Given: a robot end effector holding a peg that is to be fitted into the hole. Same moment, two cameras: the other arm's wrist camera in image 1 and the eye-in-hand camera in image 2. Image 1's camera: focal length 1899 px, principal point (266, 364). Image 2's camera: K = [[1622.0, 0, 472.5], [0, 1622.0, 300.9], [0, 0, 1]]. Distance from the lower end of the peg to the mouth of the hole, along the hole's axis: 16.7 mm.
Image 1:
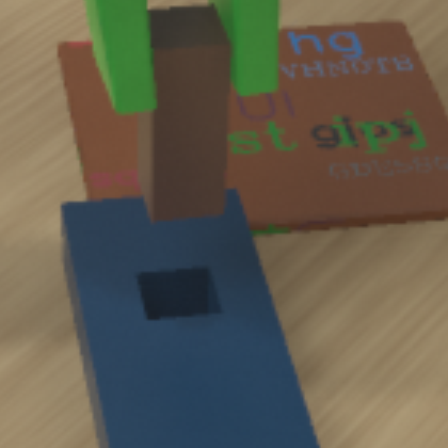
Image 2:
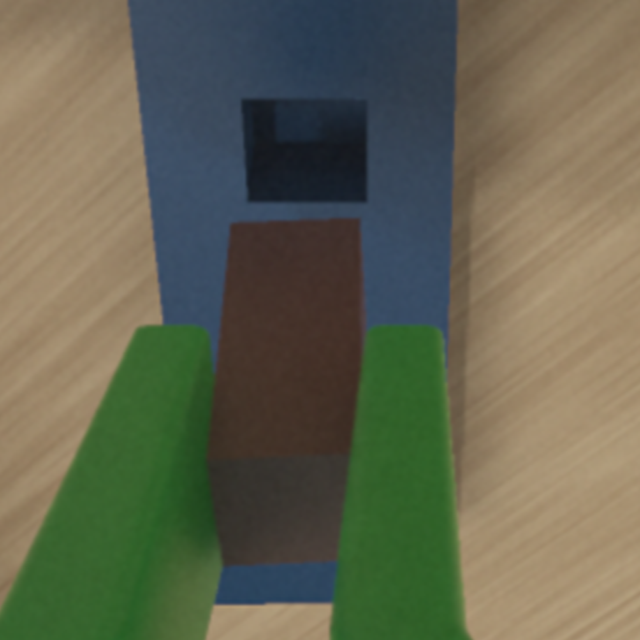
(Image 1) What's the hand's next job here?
Twist the peg 2° clockwise, as seen from its rear end. Then slide it straight in.
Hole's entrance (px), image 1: (178, 292)
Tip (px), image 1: (180, 196)
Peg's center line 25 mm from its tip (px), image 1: (184, 33)
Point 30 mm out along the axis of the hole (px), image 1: (180, 111)
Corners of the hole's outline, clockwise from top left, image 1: (135, 273), (209, 266), (222, 313), (146, 320)
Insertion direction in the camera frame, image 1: [-0.04, 0.76, 0.65]
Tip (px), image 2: (300, 271)
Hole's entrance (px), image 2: (306, 152)
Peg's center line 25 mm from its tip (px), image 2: (290, 500)
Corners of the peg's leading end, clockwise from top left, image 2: (230, 222), (360, 217), (366, 318), (242, 323)
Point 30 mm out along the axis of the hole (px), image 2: (292, 380)
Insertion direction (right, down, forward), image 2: [-0.05, -0.62, 0.79]
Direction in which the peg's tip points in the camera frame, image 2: [-0.06, -0.62, 0.79]
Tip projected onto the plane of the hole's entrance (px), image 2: (306, 154)
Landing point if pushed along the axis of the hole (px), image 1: (179, 294)
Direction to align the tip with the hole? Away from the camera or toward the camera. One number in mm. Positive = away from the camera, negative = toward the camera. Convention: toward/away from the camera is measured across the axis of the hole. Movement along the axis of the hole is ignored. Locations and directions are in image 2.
0
